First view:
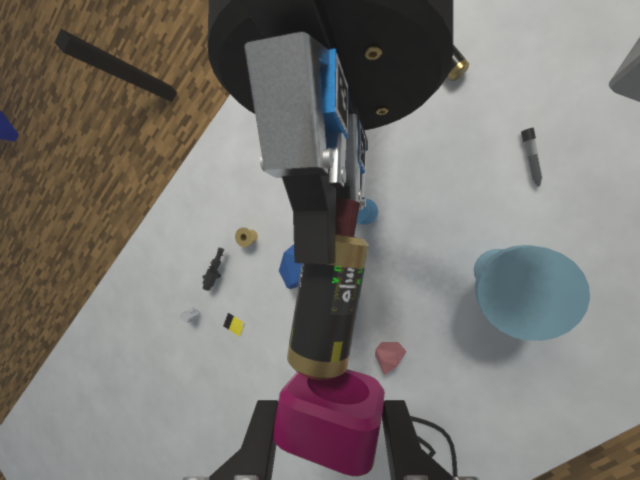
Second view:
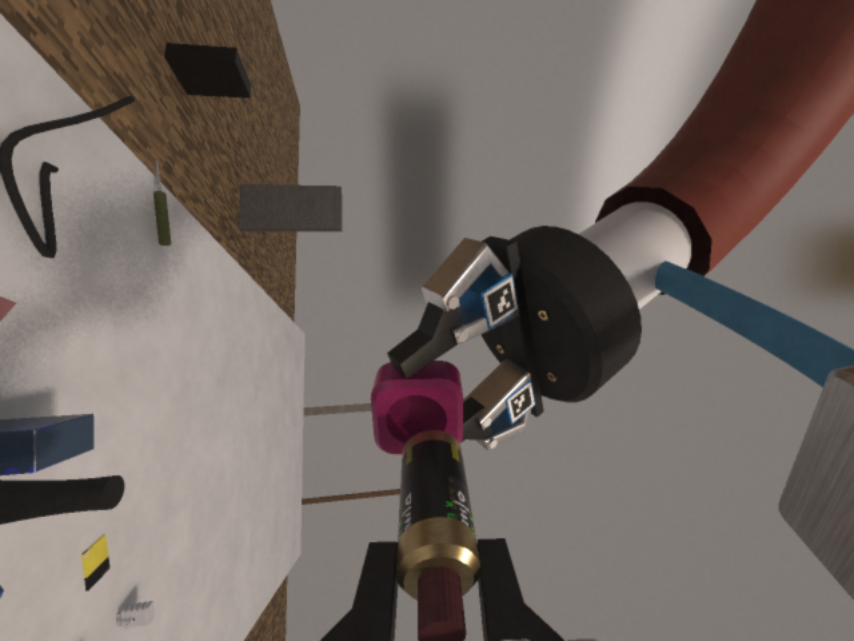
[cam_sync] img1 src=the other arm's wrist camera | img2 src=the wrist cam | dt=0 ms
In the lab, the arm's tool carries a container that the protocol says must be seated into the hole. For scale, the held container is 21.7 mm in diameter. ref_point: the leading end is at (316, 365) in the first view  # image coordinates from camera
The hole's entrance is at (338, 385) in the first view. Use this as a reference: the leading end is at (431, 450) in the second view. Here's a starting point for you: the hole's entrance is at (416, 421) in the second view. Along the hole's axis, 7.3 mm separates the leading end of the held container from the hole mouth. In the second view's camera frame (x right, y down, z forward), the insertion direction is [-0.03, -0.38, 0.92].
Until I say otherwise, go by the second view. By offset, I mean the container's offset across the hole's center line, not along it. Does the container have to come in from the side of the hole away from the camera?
Yes
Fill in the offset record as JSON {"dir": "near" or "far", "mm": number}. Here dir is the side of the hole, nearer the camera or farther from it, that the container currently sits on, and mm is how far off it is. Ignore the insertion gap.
{"dir": "far", "mm": 8}
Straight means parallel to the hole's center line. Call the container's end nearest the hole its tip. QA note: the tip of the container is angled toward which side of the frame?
Left
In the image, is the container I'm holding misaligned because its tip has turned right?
No
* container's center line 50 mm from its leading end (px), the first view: (340, 226)
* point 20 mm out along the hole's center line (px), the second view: (414, 459)
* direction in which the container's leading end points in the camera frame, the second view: [-0.06, -0.37, 0.93]
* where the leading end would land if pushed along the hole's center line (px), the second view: (431, 437)
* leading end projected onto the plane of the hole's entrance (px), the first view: (313, 386)
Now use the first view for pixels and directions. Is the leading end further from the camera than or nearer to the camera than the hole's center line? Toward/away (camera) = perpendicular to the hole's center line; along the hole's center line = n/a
nearer
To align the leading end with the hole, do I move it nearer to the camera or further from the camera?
further
